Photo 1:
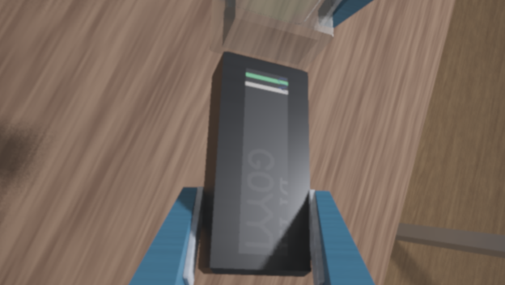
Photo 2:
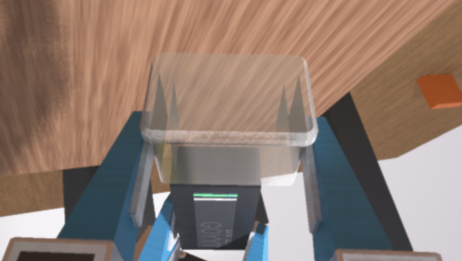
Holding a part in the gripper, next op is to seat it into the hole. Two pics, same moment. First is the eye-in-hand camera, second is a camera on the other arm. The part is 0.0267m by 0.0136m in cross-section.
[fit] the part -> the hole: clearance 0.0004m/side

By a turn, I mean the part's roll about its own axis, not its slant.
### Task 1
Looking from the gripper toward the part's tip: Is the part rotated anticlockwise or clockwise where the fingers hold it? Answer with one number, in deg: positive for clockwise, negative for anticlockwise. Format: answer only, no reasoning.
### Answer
21
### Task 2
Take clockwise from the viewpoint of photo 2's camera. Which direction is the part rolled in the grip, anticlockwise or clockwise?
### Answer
anticlockwise
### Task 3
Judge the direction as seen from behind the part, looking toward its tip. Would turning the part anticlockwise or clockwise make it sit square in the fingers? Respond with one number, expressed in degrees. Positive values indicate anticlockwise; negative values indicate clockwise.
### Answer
21
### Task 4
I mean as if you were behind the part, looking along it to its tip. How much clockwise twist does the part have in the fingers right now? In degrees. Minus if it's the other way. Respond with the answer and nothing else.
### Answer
21
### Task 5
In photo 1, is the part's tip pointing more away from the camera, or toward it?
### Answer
away
